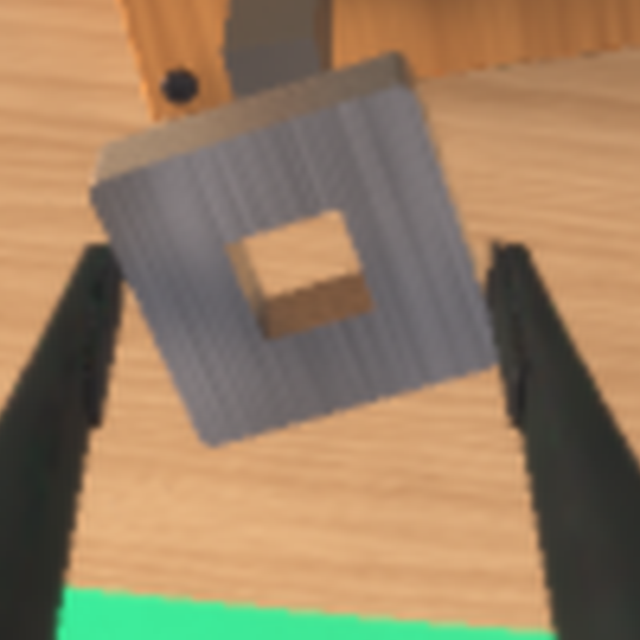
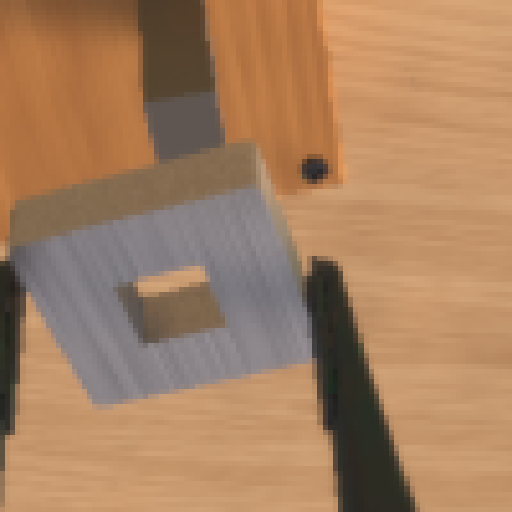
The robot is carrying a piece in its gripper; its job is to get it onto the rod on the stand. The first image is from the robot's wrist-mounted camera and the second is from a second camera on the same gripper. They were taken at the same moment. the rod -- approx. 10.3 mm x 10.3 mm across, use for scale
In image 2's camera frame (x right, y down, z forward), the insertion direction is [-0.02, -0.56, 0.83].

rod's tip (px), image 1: [277, 84]
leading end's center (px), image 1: [301, 234]
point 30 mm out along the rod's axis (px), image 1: [265, 242]
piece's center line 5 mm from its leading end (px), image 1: [301, 260]
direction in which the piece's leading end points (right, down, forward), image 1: [0.00, -0.50, 0.86]
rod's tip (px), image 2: [185, 127]
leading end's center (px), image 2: [169, 257]
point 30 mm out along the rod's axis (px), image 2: [197, 256]
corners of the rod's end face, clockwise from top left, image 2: [142, 103], [215, 90], [227, 151], [156, 163]
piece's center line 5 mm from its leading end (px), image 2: [170, 286]
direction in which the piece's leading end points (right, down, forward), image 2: [0.00, -0.66, 0.75]
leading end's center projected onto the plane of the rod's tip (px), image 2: [161, 131]
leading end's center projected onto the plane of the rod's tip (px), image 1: [307, 80]
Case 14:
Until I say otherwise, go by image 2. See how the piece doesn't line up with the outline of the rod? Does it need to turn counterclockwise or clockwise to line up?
clockwise
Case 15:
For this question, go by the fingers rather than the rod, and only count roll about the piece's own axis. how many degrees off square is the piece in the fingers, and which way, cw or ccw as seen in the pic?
19° ccw
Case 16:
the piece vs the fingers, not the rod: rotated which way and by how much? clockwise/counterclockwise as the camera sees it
counterclockwise, 19°
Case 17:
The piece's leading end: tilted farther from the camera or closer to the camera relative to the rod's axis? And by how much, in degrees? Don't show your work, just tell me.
7° closer
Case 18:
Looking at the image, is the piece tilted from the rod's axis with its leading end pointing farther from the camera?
no
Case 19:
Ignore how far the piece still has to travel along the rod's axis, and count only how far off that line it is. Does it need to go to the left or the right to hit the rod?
right
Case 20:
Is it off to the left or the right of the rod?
left
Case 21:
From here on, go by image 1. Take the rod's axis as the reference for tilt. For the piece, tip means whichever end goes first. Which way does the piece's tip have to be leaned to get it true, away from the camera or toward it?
Toward
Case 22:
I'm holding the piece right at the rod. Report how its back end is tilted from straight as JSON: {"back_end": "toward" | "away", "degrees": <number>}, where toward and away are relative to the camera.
{"back_end": "toward", "degrees": 7}
